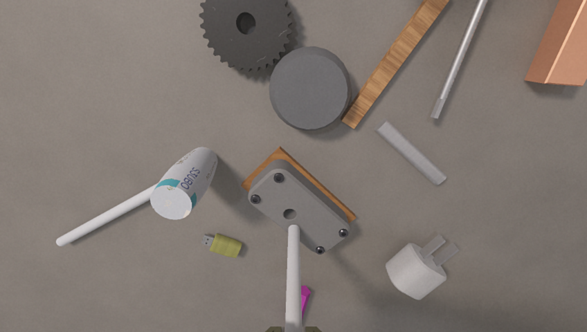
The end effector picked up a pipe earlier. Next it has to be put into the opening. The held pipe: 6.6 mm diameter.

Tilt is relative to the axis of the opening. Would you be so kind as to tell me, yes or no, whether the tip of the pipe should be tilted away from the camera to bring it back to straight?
Yes

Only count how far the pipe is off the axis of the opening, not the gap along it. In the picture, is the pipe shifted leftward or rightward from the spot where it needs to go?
It's shifted rightward.

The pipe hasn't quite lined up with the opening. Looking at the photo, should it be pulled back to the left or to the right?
It should be pulled back to the left.

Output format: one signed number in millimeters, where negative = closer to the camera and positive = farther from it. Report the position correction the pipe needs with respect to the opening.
-9.6

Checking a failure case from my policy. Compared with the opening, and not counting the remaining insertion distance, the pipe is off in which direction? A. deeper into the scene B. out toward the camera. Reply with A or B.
A

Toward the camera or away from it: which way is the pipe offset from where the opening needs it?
Away
